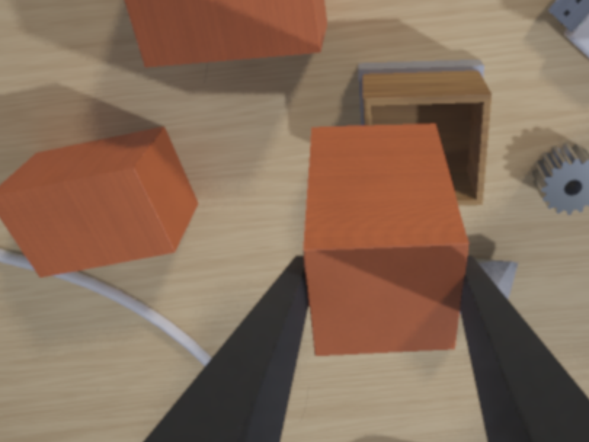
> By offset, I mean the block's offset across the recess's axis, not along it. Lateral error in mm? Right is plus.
-17 mm

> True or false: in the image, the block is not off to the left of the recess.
False

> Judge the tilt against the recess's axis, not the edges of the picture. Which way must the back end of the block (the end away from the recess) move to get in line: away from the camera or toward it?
Toward it

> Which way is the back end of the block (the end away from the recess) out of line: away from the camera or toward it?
Away from the camera

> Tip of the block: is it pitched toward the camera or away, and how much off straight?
Toward, 6°

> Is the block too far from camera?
No

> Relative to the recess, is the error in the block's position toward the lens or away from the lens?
Toward the lens
